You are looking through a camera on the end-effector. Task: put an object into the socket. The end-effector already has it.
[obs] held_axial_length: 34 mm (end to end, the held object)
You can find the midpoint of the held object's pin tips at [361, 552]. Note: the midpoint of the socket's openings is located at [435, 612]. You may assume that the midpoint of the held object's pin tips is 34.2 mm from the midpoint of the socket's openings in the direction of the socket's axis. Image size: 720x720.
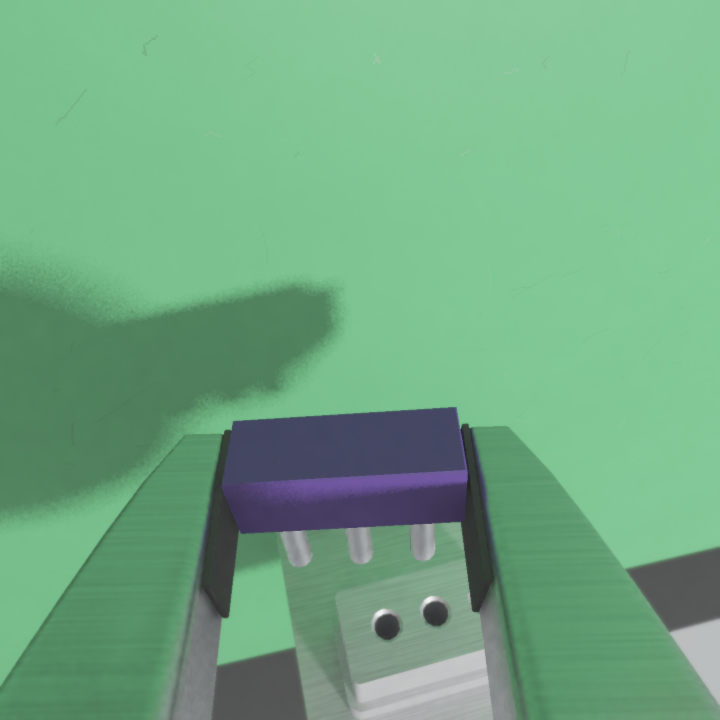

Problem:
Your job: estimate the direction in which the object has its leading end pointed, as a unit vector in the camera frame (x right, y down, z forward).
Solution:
[0.08, 0.72, 0.69]
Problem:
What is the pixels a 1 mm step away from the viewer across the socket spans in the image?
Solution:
4.3
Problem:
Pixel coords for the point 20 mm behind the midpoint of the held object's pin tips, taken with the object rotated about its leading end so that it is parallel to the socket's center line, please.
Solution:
[358, 507]
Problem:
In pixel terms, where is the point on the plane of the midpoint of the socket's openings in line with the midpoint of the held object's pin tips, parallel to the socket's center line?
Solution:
[364, 607]
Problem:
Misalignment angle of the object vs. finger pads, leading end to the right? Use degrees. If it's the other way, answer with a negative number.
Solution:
3
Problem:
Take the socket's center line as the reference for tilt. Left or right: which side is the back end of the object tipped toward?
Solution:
Left
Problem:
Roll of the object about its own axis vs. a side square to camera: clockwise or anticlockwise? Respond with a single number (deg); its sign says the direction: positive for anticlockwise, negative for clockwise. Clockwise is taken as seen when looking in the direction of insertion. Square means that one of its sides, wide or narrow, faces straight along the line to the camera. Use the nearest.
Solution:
-8
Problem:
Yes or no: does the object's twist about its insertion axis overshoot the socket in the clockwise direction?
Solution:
Yes
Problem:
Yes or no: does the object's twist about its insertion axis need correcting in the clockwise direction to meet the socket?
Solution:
No
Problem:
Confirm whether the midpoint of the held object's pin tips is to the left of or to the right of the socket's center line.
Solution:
left
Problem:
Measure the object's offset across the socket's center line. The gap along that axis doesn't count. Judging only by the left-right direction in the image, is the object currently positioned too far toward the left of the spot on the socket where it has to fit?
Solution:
Yes
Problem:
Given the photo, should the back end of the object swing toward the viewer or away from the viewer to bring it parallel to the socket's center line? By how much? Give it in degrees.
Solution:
6° toward
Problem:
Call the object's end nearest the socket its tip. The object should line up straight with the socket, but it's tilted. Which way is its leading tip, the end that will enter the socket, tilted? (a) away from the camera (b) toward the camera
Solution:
b
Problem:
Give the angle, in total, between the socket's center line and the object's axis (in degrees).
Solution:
8
